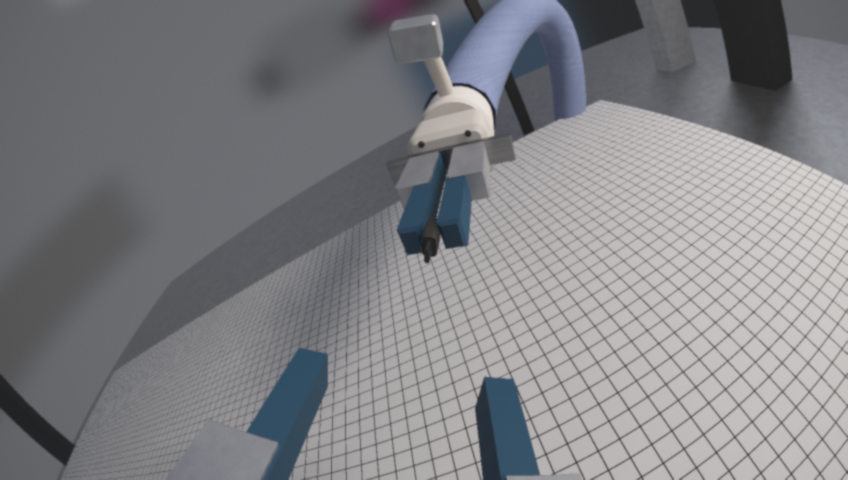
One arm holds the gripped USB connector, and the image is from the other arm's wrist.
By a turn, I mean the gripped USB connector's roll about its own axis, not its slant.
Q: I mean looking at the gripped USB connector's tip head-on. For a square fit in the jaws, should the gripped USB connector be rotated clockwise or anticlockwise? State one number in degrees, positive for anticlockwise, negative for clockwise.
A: +15
